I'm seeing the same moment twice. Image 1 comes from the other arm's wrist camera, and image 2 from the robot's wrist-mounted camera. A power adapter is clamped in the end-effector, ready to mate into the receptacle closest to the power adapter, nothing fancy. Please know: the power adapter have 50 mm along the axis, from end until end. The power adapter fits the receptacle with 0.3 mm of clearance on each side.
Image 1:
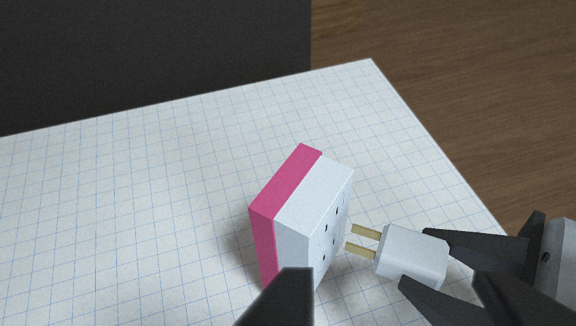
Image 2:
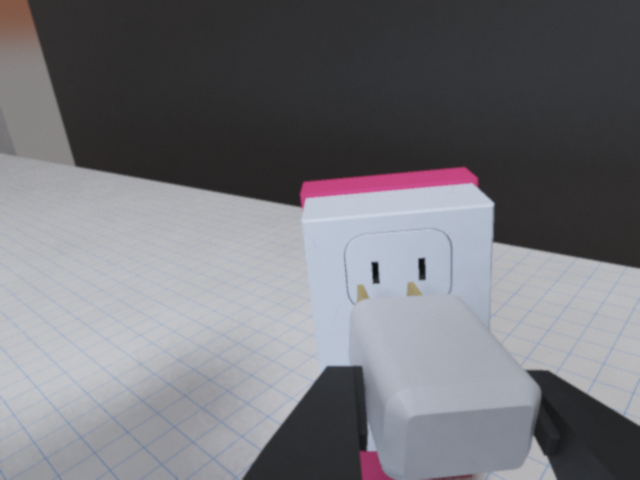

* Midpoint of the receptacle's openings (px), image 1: (331, 219)
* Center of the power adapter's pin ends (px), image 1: (348, 236)
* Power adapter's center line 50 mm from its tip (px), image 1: (443, 268)
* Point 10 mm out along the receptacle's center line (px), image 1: (348, 227)
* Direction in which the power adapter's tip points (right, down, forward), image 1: [-0.93, -0.27, 0.26]
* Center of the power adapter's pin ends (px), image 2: (384, 293)
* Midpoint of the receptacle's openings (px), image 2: (398, 271)
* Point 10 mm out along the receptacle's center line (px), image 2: (403, 287)
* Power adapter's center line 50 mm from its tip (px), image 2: (467, 442)
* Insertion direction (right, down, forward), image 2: [0.03, -0.36, 0.93]
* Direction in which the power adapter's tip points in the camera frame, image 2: [-0.12, -0.34, 0.93]
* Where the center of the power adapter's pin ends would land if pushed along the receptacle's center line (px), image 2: (379, 272)
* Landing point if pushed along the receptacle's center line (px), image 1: (327, 225)

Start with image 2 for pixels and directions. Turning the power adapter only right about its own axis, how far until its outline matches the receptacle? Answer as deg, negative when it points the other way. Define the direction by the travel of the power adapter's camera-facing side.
-6

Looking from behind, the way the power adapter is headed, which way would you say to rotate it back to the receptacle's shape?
Counterclockwise.

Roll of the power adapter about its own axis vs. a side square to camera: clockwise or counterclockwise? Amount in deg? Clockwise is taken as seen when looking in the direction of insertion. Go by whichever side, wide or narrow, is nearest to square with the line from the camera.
Clockwise, 29°
